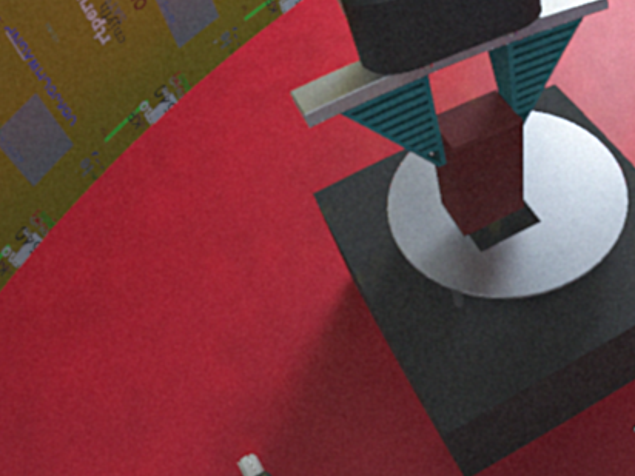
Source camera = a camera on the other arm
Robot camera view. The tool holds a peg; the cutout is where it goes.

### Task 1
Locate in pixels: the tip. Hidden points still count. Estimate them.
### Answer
(482, 207)
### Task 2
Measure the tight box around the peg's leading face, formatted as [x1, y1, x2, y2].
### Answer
[445, 180, 520, 235]
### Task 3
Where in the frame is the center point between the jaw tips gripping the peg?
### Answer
(477, 144)
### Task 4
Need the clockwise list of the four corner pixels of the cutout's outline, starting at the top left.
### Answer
(456, 217), (516, 189), (542, 221), (480, 252)
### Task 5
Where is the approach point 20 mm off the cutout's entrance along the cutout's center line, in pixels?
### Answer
(496, 193)
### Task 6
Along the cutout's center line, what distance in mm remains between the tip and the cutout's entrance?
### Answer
7.6 mm
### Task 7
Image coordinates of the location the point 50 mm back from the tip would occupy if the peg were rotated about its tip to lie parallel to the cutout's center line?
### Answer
(474, 134)
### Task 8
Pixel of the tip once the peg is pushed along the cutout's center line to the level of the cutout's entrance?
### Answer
(483, 216)
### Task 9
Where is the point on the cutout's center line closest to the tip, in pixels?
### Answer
(498, 210)
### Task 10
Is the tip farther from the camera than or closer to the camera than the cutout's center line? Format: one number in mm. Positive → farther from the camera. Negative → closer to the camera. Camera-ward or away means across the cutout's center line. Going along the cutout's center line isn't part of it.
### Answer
2.9
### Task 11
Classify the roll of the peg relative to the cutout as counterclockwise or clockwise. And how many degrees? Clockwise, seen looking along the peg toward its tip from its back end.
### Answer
0°
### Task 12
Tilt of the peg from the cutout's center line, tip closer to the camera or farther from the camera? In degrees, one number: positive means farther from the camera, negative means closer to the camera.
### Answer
2
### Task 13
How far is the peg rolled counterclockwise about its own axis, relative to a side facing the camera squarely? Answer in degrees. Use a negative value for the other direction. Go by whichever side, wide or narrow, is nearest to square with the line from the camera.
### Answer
25
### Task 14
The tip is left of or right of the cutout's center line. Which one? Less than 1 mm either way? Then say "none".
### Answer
left
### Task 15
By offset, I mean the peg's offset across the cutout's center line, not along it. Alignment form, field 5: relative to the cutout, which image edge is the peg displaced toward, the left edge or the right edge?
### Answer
Left edge
